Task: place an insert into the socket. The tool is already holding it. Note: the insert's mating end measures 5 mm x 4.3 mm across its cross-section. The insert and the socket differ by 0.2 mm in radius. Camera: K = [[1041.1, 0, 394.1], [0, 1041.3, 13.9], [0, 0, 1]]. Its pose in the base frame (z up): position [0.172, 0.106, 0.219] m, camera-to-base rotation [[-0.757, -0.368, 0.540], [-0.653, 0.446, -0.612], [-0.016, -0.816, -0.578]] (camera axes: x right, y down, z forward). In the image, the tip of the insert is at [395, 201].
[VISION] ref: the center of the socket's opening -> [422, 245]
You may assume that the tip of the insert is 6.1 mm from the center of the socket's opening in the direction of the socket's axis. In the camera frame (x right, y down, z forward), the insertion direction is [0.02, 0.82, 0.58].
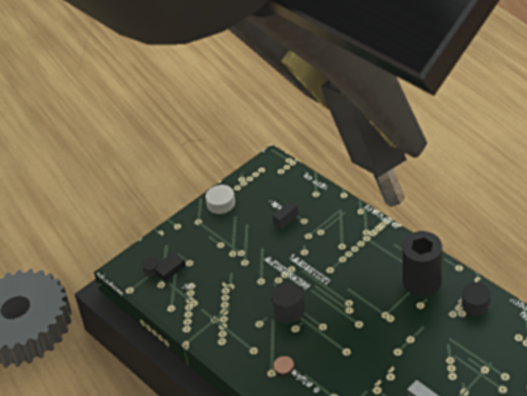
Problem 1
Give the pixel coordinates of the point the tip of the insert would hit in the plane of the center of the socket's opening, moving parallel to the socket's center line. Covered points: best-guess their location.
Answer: [395, 219]
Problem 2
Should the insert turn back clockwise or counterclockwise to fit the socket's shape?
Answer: counterclockwise
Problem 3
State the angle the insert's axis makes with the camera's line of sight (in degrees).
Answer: 64°
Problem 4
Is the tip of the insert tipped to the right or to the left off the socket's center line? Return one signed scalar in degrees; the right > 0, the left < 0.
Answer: 20
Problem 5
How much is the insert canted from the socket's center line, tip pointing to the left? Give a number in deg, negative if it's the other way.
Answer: -20
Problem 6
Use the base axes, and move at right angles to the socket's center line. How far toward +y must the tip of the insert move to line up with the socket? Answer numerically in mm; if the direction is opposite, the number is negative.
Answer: 2
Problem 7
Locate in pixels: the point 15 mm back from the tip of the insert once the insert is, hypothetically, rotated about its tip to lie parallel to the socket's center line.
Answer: [394, 154]
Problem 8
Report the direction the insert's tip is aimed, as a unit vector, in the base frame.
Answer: [-0.44, -0.01, -0.90]
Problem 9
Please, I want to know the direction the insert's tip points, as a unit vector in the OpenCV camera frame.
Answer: [0.35, 0.89, 0.28]
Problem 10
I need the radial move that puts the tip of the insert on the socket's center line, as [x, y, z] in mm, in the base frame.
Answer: [-10.2, 2.4, 0.0]
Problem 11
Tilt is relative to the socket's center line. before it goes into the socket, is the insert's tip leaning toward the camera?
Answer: yes
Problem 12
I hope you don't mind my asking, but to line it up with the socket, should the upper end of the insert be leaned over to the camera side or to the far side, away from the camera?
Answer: Camera side
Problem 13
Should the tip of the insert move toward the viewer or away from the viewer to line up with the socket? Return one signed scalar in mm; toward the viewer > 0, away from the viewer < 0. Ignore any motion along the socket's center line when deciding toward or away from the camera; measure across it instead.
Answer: 8
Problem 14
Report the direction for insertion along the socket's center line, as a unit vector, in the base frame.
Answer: [0.00, 0.00, -1.00]
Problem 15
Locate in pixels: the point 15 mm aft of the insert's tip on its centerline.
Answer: [372, 147]
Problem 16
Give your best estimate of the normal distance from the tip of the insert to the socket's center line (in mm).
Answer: 10 mm
